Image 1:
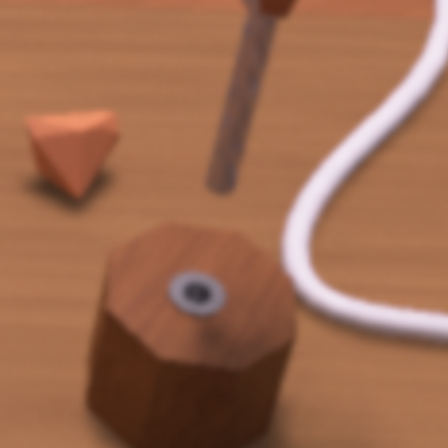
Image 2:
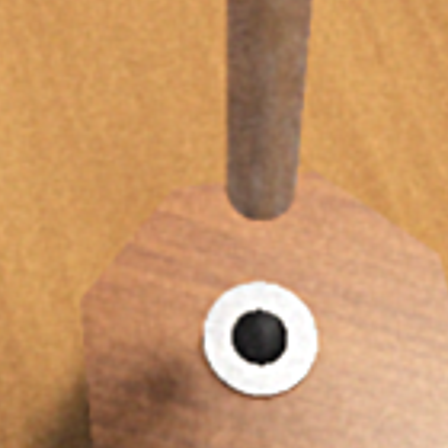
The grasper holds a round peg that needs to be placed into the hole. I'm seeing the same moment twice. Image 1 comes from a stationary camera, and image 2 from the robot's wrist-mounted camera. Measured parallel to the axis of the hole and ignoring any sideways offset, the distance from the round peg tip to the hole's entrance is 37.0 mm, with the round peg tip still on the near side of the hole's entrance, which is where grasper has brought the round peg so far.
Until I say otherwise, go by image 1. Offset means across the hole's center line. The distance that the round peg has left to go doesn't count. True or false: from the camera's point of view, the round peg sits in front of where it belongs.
True
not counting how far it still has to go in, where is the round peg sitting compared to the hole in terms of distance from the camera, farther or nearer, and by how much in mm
nearer, 1.3 mm
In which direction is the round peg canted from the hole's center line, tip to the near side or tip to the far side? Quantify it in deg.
Far side, 1 deg
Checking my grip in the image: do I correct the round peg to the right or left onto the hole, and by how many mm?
Right, 1.1 mm
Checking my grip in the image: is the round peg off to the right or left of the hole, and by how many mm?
Left, 1.1 mm
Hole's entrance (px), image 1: (197, 293)
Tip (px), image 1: (220, 184)
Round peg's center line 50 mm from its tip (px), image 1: (261, 24)
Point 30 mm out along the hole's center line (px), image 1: (220, 203)
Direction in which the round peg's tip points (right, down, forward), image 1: [-0.04, 0.74, 0.67]
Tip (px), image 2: (260, 188)
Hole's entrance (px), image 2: (259, 337)
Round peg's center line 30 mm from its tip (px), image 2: (267, 22)
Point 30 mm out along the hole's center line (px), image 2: (271, 229)
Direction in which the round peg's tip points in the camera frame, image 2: [0.03, 0.62, 0.79]
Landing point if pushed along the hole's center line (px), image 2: (248, 327)
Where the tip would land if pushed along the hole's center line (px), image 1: (191, 295)
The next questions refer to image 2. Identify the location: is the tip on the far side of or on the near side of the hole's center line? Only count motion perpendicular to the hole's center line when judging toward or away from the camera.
Far side
